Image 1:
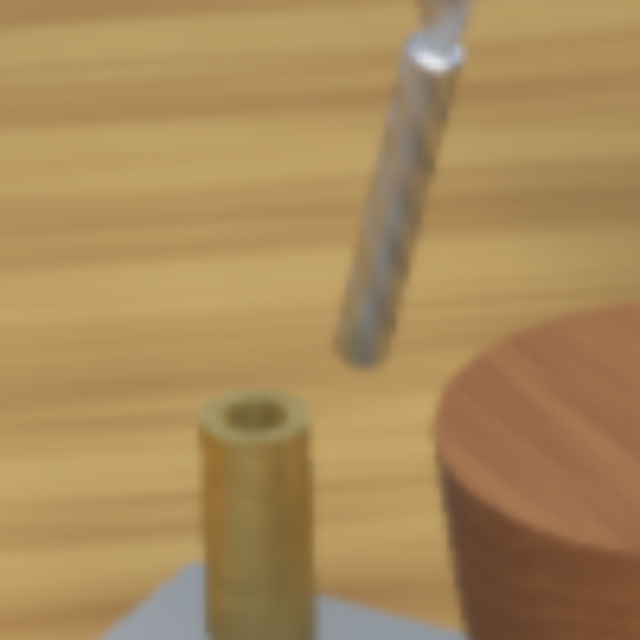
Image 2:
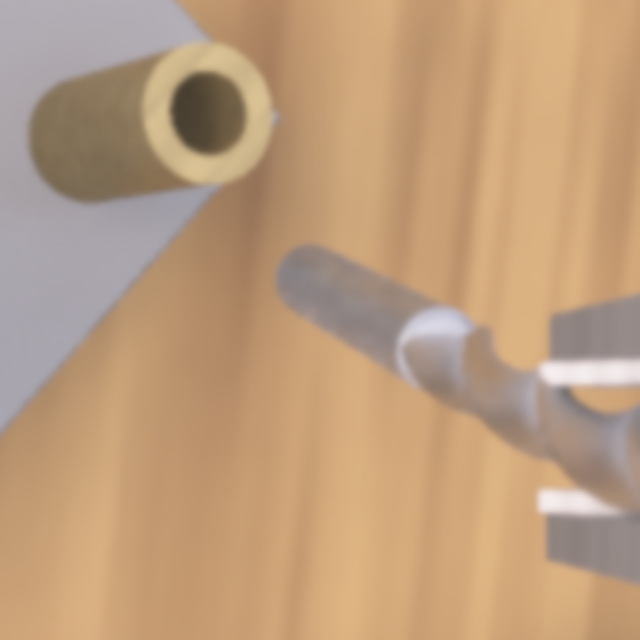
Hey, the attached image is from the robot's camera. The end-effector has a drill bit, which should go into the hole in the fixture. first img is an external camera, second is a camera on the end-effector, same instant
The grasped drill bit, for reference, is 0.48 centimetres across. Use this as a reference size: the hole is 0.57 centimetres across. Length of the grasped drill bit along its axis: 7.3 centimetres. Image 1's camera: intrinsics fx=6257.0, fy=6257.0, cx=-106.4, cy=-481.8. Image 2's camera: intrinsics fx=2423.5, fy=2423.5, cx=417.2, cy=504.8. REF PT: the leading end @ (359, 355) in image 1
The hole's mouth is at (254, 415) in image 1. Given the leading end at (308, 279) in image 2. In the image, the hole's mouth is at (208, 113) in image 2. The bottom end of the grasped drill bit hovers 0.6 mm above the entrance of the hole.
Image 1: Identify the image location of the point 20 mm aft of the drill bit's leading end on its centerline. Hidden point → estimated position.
(404, 167)
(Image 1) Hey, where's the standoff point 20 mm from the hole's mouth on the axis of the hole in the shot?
(247, 198)
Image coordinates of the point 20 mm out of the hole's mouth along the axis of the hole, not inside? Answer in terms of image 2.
(349, 81)
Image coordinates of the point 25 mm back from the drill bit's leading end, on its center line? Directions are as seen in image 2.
(405, 332)
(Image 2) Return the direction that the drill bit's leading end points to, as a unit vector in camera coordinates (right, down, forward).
[-0.27, -0.21, 0.94]
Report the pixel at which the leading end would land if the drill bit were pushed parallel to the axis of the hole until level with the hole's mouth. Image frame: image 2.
(304, 279)
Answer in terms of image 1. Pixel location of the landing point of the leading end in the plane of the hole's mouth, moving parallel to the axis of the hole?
(359, 361)
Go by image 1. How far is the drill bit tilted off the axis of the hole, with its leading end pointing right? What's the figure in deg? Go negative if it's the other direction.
-12
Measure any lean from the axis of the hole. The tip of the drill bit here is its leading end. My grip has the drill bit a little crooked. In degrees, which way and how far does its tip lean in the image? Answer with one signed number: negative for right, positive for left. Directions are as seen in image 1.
12°
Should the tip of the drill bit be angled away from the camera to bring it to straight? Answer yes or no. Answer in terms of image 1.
no
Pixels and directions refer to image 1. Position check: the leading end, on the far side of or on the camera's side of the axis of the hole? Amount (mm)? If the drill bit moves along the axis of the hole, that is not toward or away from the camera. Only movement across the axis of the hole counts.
9 mm to the far side
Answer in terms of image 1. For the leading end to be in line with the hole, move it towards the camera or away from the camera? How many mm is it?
9 mm towards
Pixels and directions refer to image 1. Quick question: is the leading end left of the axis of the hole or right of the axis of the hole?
Right
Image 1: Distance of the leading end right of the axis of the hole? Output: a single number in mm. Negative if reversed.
+9
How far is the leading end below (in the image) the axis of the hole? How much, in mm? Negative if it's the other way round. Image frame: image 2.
+12
